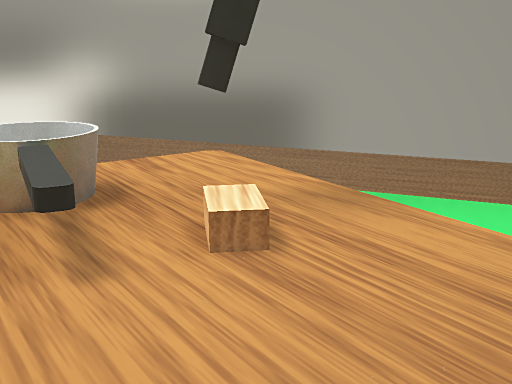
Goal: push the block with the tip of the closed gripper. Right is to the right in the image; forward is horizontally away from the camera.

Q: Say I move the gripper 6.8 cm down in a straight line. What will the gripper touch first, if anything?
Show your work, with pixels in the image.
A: Path of the gripper's tip: [212, 87] to [213, 169]
Height above the table: 9.3 cm to 2.5 cm
Nothing is in the way.
Answer: Nothing
